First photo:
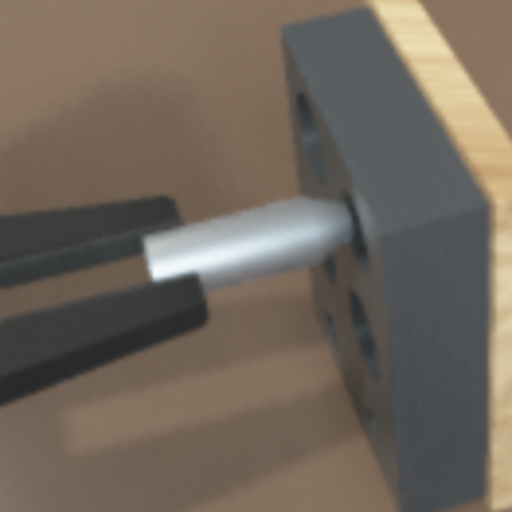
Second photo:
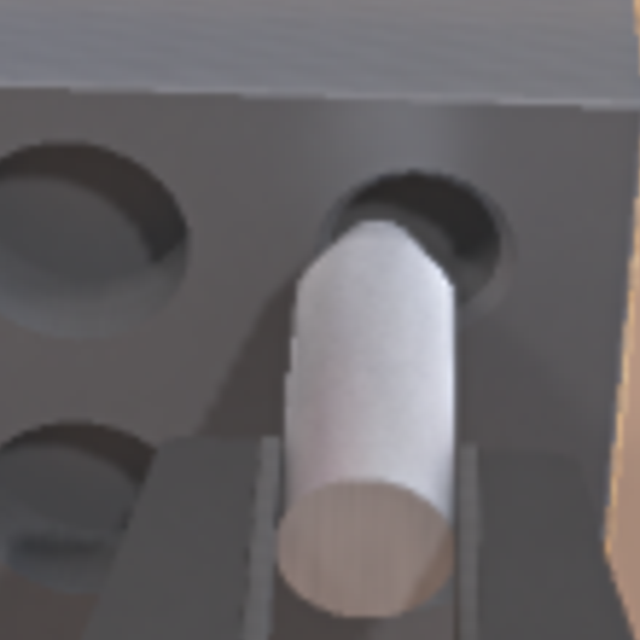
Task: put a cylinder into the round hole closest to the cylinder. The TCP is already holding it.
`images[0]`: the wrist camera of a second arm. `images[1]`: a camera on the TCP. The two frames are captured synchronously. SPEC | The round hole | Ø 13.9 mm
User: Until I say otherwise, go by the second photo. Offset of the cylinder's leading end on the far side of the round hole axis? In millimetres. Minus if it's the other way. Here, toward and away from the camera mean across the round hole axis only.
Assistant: -0.2
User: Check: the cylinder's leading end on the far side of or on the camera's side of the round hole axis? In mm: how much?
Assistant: camera's side, 0.2 mm
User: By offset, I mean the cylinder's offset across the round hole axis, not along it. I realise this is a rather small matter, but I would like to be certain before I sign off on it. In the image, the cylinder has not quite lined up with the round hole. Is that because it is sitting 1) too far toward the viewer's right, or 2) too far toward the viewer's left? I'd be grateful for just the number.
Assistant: 2
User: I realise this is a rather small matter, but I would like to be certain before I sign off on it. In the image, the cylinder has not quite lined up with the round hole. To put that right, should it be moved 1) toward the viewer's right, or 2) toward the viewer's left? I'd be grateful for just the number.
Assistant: 1
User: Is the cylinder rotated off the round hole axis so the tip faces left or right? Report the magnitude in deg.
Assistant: 0°
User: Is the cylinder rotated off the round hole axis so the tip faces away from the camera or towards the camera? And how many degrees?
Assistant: 0°
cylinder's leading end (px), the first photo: (348, 220)
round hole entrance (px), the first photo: (354, 231)
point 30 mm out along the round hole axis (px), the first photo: (192, 274)
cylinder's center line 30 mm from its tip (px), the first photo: (188, 261)
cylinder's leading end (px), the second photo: (376, 253)
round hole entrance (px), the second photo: (415, 255)
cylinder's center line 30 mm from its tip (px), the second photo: (367, 487)
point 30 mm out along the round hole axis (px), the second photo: (412, 489)
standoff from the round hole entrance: 0.2 mm
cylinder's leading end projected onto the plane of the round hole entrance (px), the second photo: (376, 252)
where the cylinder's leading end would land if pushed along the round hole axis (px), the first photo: (349, 219)
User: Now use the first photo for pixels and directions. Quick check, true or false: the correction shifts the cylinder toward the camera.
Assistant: True
